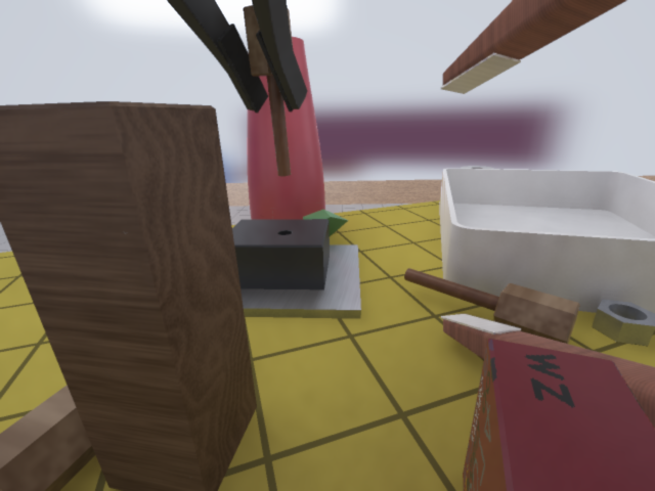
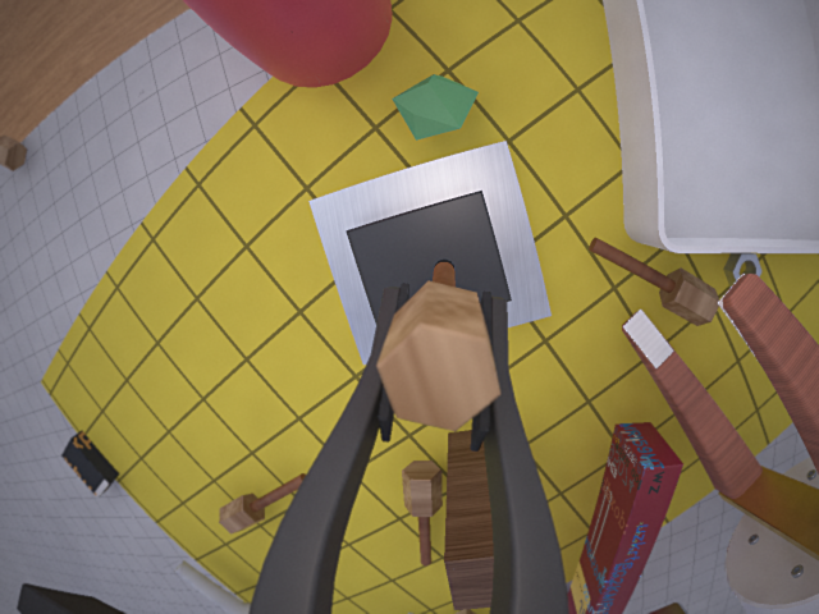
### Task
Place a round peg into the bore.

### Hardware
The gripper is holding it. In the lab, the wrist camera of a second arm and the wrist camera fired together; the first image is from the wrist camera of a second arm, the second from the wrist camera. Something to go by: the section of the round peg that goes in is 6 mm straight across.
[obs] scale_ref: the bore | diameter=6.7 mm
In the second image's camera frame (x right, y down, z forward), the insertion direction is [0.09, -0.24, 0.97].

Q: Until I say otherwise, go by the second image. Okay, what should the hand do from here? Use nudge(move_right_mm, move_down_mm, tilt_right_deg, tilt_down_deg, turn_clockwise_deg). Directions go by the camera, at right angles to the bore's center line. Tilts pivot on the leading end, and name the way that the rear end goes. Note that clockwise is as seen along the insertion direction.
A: nudge(-0.1, 3.7, 0, -5, 0)
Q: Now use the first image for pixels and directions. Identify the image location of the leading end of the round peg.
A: [284, 174]
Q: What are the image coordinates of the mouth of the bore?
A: [284, 232]
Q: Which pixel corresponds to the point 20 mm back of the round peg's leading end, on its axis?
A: [279, 129]
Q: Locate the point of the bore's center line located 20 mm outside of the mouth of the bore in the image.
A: [281, 191]
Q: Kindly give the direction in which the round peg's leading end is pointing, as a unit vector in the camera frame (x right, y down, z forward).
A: [0.05, 0.90, 0.44]
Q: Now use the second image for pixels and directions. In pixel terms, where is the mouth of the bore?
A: [444, 269]
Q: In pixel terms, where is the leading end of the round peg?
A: [444, 272]
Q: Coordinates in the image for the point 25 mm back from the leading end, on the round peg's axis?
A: [443, 299]
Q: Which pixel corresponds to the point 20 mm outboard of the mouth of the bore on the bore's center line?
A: [443, 280]
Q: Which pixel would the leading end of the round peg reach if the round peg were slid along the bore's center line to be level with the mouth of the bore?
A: [445, 259]
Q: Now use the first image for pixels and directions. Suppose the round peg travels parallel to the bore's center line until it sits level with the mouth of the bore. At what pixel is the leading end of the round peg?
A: [288, 230]
